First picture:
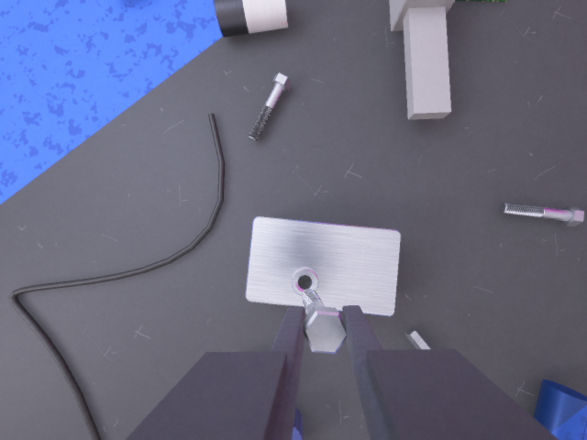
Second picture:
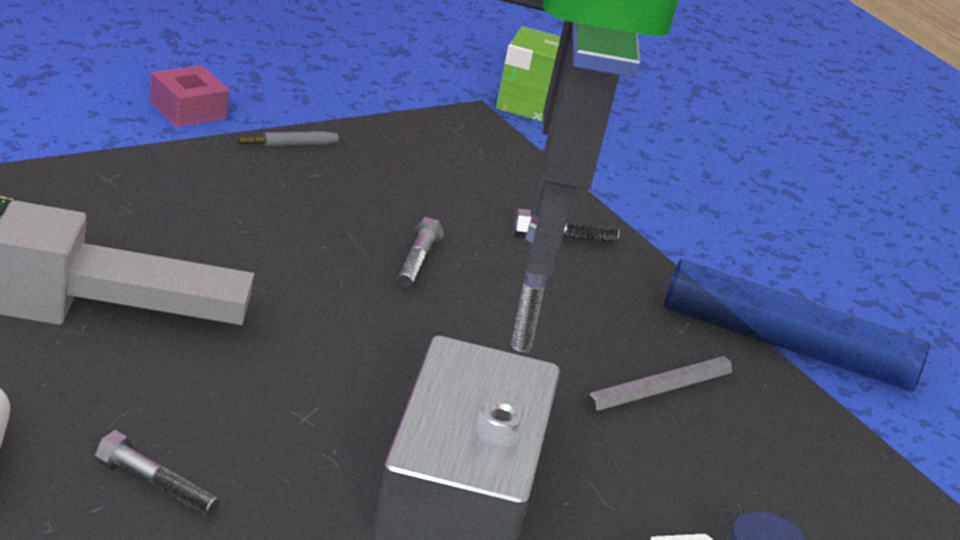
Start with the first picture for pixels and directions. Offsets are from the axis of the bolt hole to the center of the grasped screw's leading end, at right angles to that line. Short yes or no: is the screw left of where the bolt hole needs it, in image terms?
No

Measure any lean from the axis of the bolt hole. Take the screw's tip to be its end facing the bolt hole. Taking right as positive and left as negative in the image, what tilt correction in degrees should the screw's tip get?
3.9°

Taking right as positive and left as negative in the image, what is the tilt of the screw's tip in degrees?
-3.9°

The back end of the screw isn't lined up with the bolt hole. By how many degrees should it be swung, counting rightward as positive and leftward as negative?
-3.9°

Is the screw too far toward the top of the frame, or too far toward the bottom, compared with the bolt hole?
Too far toward the bottom

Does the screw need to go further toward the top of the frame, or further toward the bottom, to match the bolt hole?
Further toward the top

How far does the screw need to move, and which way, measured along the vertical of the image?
2 mm toward the top
